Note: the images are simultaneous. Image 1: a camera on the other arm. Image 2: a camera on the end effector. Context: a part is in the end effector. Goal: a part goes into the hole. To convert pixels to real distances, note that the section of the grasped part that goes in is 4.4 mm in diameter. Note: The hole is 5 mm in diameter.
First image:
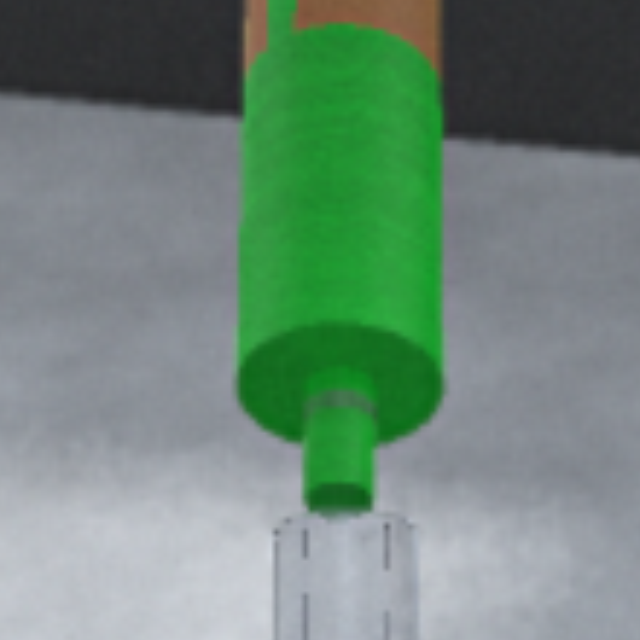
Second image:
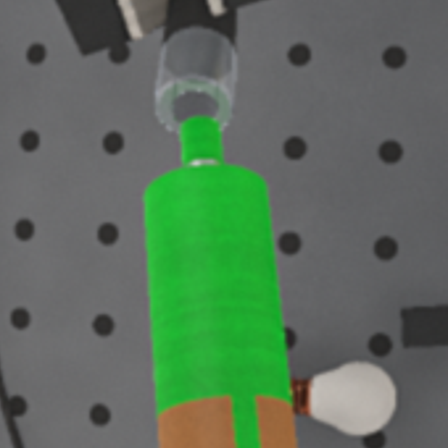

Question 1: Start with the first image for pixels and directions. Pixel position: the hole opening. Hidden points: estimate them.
[344, 527]
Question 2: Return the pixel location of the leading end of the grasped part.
[339, 501]
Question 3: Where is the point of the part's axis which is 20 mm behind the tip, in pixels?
[341, 243]
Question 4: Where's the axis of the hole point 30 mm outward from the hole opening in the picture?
[334, 59]
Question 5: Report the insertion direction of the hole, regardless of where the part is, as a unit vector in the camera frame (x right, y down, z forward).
[0.03, 0.98, -0.18]
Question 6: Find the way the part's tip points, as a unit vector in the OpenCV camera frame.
[0.01, 0.87, -0.49]
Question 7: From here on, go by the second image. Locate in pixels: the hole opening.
[194, 109]
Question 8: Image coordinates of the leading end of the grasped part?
[200, 126]
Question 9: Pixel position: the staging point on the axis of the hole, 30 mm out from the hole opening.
[179, 321]
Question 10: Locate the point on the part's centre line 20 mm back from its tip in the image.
[214, 295]
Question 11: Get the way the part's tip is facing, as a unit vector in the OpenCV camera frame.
[-0.10, -0.90, 0.42]
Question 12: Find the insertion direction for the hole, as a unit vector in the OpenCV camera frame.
[0.00, -0.73, 0.68]
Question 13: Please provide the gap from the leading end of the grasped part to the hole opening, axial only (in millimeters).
2.0 mm
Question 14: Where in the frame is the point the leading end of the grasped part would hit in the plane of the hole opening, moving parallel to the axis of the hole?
[200, 115]
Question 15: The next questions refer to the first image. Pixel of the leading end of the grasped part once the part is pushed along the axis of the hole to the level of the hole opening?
[339, 532]
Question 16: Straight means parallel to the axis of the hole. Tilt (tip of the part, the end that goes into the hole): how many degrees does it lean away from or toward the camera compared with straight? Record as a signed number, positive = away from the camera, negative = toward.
-18.6°
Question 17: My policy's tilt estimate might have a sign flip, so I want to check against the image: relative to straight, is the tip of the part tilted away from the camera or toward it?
The tip is tilted toward the camera.
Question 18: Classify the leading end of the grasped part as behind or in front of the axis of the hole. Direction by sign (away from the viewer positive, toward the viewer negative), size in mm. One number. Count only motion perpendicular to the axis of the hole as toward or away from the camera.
1.1
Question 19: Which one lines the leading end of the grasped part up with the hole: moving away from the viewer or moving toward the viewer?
toward
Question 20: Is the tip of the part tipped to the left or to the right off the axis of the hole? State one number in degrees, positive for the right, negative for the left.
-1.4
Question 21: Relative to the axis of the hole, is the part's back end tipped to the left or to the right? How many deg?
right, 1.4 degrees
